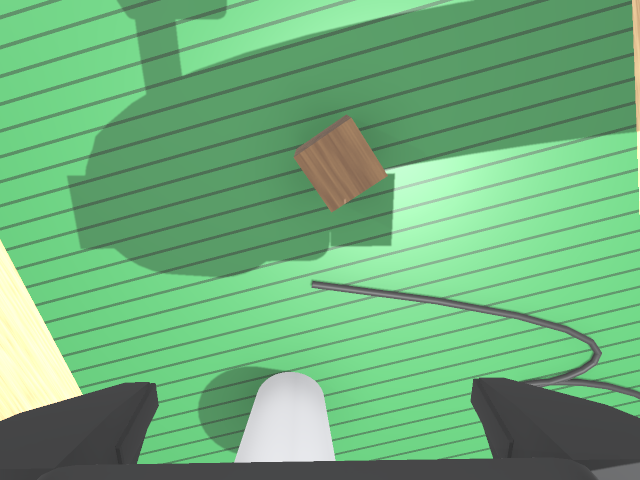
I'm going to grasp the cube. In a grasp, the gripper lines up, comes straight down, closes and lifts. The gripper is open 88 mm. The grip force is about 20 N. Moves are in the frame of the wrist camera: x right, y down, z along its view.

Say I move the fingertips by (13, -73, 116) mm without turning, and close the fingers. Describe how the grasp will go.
It's held firmly, and lifts cleanly.
